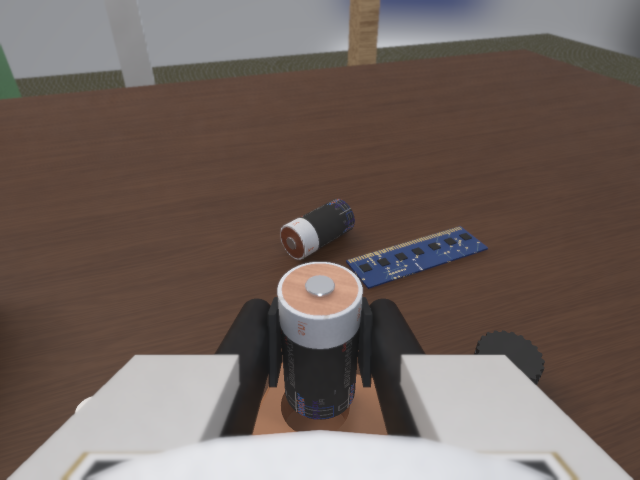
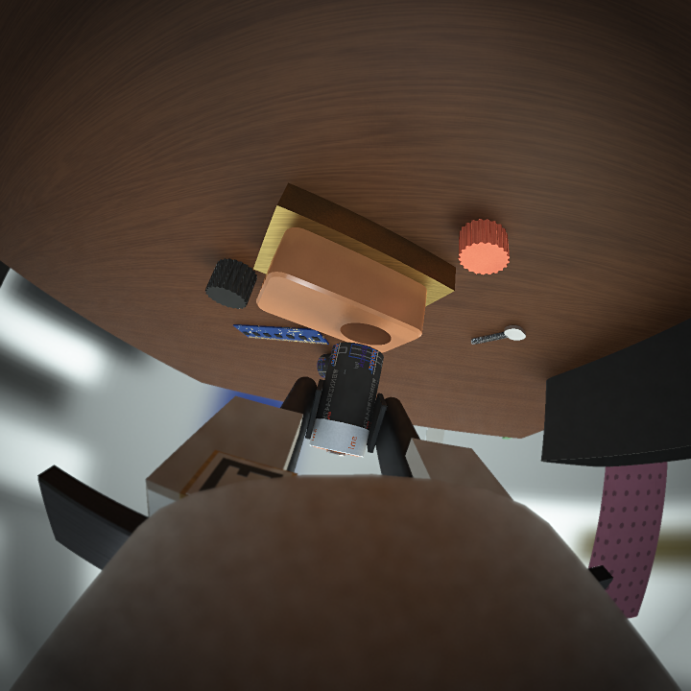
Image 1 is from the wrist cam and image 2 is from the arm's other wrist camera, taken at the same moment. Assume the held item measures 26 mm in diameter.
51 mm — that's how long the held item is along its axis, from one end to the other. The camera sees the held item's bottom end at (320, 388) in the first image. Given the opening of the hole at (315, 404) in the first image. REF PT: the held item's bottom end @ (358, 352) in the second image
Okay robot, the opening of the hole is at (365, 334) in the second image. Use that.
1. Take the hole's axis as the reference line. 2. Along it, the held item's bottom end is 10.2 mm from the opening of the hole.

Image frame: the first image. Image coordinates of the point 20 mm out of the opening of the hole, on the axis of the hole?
(315, 370)
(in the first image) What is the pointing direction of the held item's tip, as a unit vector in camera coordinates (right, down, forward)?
[0.00, 0.81, 0.59]
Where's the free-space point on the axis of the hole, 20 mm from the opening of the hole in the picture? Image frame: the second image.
(357, 371)
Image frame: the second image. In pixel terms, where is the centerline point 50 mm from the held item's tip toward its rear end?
(336, 451)
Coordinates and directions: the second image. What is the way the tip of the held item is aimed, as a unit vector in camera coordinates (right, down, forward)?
[0.21, -0.92, 0.34]
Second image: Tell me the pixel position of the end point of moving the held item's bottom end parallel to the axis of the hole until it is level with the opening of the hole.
(362, 333)
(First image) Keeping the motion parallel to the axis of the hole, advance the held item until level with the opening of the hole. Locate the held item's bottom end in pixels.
(320, 404)
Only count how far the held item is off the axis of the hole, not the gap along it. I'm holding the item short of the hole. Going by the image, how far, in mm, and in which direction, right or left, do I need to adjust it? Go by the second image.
1.8 mm, right
